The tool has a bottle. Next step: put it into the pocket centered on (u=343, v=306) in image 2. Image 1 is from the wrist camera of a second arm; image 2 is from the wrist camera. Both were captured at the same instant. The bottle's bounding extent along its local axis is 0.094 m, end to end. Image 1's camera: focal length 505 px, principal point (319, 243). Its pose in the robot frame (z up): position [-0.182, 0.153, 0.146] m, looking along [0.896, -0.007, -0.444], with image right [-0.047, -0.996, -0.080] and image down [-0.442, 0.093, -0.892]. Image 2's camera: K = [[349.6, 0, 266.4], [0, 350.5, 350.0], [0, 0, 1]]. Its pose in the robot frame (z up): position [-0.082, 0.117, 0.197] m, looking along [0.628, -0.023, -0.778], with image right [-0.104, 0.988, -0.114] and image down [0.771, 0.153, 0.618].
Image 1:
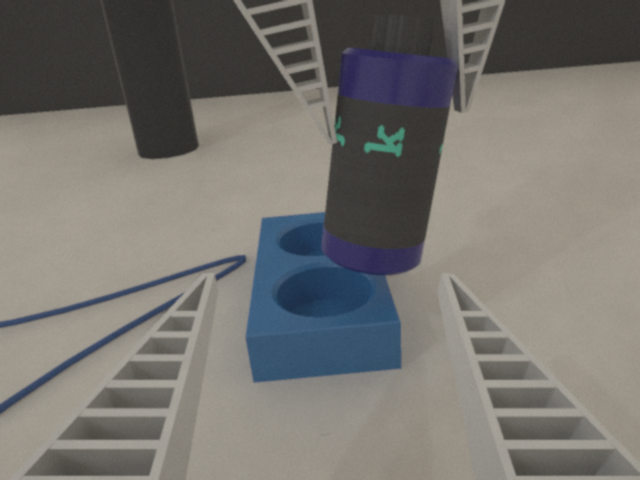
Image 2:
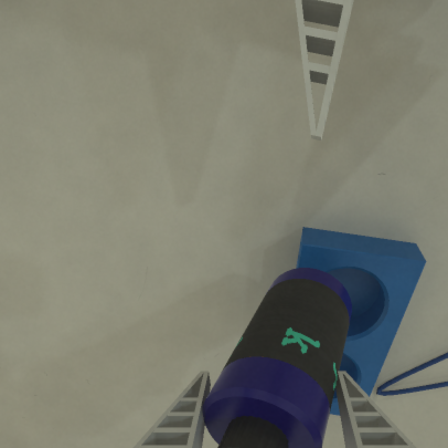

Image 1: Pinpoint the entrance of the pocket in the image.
(324, 286)
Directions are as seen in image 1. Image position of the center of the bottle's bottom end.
(370, 255)
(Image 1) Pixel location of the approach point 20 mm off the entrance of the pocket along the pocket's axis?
(320, 248)
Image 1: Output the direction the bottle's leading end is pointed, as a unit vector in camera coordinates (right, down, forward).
[-0.10, 0.92, 0.37]
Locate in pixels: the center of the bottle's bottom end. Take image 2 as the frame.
(309, 304)
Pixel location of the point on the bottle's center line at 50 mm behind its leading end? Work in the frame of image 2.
(282, 372)
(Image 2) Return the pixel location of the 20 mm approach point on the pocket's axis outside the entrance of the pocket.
(346, 327)
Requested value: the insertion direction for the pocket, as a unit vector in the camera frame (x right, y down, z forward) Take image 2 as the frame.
[0.11, -0.62, 0.78]
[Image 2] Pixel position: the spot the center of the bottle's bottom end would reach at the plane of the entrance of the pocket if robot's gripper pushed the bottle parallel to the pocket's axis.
(309, 286)
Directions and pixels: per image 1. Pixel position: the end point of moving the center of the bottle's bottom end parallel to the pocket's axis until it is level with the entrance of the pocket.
(371, 293)
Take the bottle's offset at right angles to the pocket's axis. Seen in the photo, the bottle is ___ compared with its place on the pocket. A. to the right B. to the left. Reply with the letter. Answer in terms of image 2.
B
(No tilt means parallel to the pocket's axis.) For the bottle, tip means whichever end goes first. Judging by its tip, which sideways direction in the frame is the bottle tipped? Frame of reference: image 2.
Right
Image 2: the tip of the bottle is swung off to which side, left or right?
right
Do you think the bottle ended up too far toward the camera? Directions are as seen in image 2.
Yes
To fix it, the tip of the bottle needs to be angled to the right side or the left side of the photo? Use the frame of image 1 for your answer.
It needs to be angled to the right side.
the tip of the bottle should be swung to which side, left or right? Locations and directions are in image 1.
right
